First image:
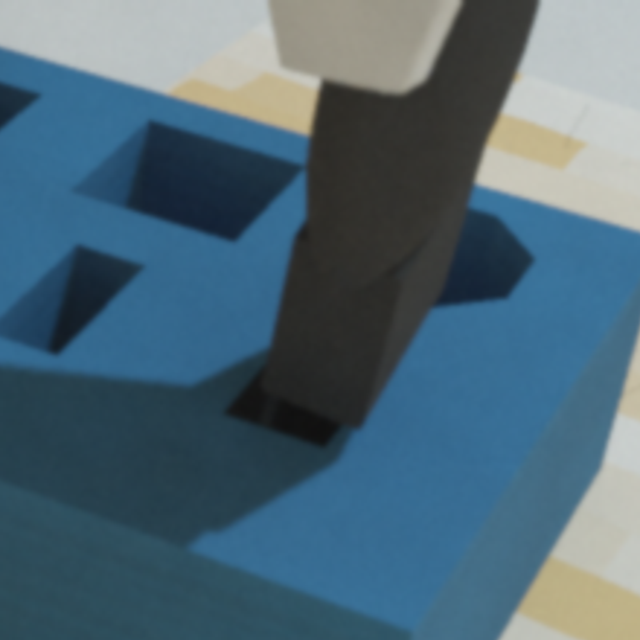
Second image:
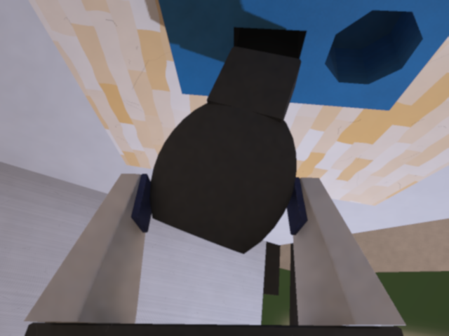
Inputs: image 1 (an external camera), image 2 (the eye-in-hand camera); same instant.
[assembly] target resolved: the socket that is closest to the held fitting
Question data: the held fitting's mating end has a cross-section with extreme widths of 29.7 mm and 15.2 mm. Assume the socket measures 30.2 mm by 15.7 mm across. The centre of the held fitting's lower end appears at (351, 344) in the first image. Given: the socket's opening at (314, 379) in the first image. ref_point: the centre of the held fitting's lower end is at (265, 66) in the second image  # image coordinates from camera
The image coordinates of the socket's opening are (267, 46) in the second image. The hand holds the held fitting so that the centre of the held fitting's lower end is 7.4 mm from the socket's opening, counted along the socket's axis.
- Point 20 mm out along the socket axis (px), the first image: (335, 258)
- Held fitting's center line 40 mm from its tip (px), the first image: (408, 127)
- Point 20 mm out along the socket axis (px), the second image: (264, 77)
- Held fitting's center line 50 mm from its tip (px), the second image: (225, 163)
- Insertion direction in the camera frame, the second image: [0.15, -0.86, 0.48]
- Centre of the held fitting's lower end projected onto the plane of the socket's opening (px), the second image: (266, 55)
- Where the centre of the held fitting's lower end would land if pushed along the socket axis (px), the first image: (343, 388)
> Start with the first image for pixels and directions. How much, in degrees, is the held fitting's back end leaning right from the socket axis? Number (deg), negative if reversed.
3
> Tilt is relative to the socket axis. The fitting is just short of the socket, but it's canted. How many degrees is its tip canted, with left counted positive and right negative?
+3°
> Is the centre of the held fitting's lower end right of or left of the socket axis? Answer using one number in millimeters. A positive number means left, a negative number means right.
-4.2
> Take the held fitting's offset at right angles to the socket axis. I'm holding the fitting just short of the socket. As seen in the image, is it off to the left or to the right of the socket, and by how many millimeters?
To the right, 4.2 mm
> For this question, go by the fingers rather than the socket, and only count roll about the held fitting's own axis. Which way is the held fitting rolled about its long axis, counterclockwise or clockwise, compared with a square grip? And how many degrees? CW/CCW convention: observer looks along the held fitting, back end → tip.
Counterclockwise, 7 deg
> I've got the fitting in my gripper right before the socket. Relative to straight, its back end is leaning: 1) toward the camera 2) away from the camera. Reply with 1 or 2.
1
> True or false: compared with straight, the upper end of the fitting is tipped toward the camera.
True
